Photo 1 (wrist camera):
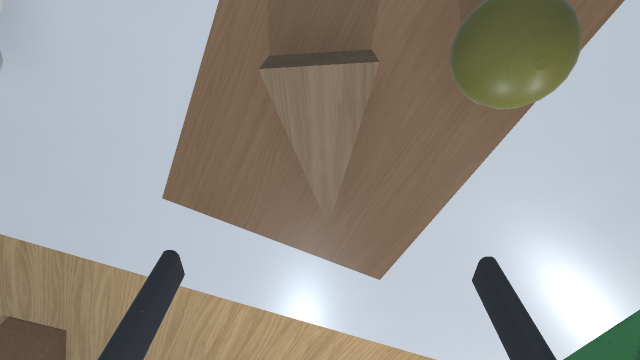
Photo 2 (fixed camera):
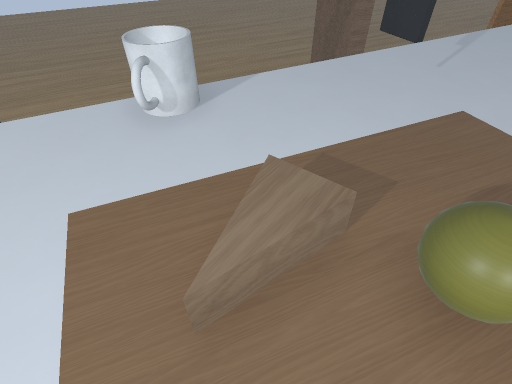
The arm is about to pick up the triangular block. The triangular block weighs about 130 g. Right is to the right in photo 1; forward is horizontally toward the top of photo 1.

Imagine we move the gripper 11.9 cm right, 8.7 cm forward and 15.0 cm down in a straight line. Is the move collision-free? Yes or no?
Yes
